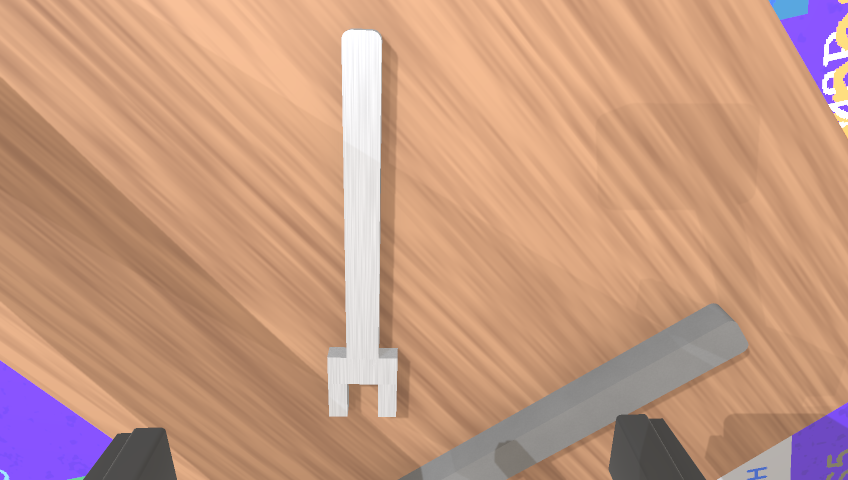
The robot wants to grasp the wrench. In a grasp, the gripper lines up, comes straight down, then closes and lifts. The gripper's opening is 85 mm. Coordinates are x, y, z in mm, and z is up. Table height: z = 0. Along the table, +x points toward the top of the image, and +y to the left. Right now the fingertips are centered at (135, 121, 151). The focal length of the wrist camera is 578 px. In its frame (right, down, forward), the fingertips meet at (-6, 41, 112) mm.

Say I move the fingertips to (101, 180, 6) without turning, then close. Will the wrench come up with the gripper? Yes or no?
No
